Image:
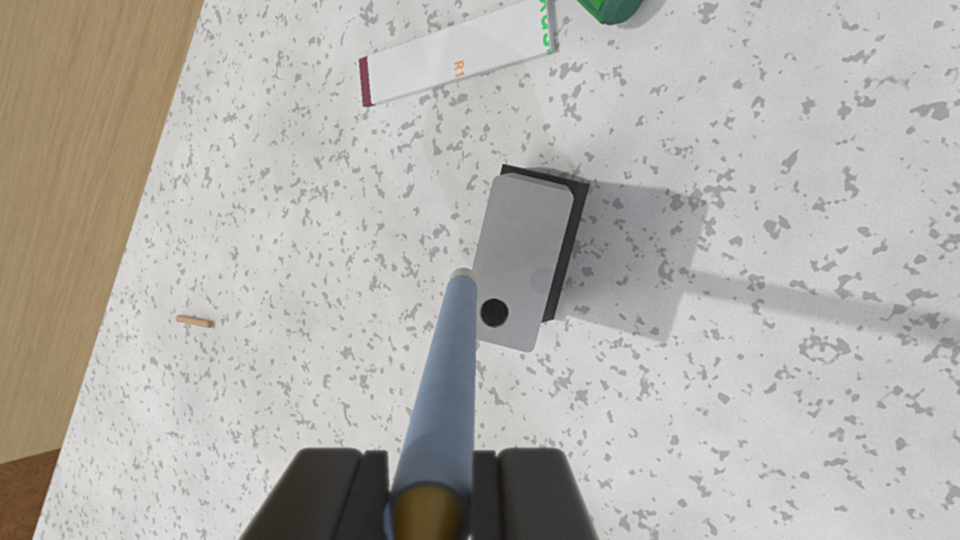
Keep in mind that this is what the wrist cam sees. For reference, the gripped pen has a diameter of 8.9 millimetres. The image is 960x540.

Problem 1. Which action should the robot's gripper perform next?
Swing the gripped pen's tail end 6.8° left, pivoting on its leading end. Shift the gripped pen 7.8 mm right and 14.3 mm toward the bottom of the picture. Then guide it straight in.
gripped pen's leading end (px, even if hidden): (463, 281)
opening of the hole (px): (494, 312)
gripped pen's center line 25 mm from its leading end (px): (460, 298)
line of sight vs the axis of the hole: 14.8°
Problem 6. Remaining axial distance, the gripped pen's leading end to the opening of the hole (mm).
Hard to tell from nearly end-on: probably 5 to 27 mm. A side view would help.
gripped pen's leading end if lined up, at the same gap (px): (488, 327)
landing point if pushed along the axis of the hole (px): (471, 270)
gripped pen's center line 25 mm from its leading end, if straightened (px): (449, 298)
